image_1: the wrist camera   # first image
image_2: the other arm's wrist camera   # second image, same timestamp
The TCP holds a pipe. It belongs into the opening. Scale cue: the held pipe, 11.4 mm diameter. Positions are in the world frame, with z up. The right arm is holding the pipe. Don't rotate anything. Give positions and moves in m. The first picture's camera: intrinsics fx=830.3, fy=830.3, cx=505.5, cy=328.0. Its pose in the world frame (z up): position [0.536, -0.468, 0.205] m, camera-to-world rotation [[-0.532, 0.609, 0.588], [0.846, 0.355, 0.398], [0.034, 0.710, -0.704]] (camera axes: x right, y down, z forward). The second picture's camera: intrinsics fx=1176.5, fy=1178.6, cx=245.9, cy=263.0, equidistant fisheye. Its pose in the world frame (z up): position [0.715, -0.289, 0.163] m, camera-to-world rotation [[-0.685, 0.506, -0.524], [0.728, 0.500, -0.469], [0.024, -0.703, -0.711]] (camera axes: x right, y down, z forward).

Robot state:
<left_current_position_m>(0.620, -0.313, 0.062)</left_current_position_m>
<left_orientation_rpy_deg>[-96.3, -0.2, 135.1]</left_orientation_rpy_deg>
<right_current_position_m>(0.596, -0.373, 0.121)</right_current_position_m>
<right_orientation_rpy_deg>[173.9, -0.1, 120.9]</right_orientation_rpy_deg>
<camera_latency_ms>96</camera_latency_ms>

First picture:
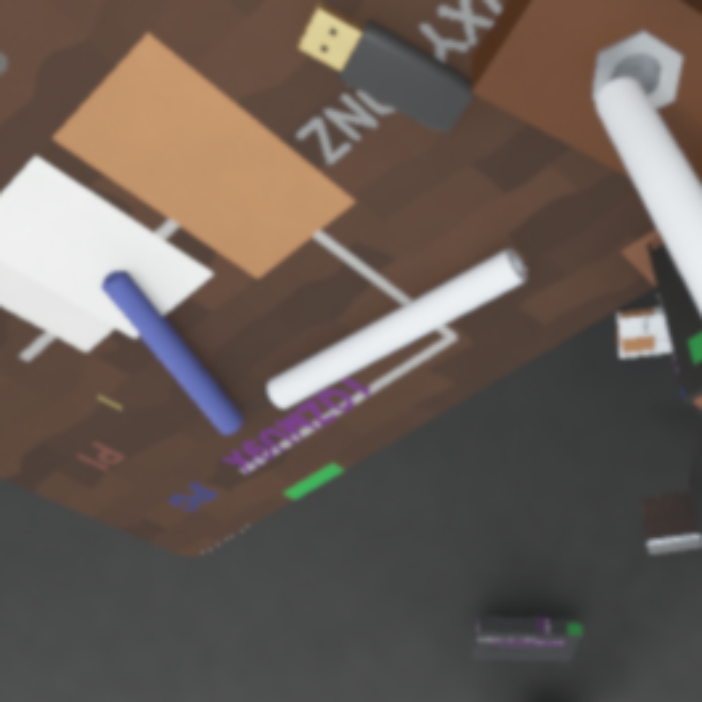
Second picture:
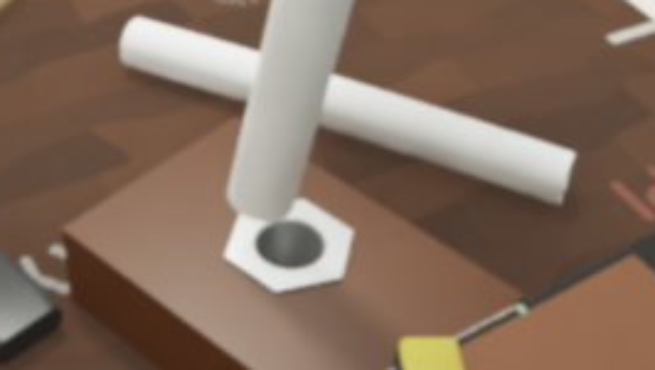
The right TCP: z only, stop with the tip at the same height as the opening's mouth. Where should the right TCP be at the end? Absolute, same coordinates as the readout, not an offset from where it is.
(0.596, -0.373, 0.111)
